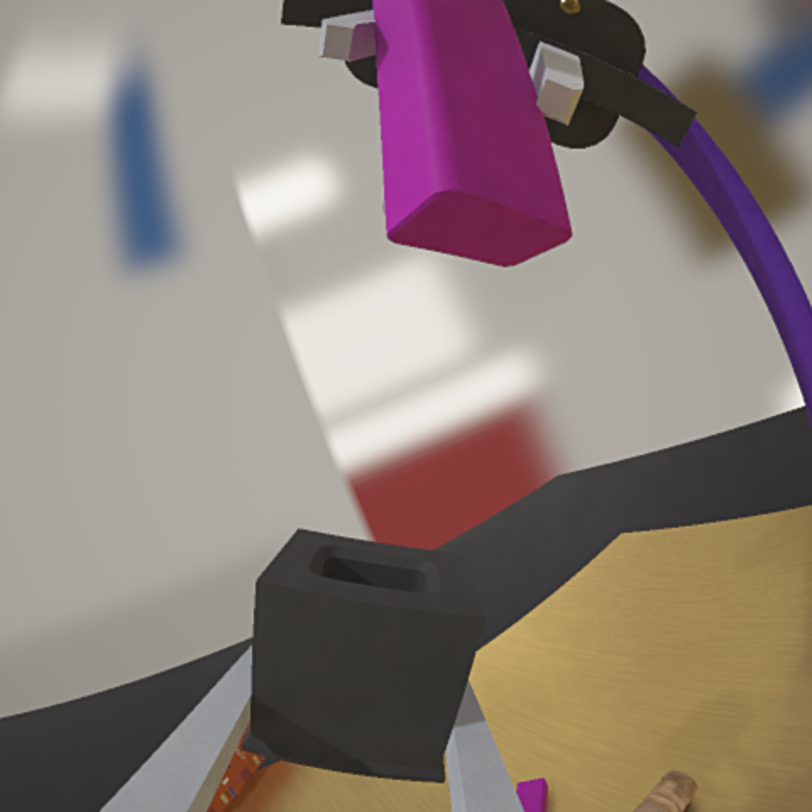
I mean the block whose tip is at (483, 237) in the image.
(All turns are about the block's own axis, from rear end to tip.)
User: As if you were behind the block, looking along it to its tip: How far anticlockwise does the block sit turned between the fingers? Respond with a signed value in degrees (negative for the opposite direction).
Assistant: 28
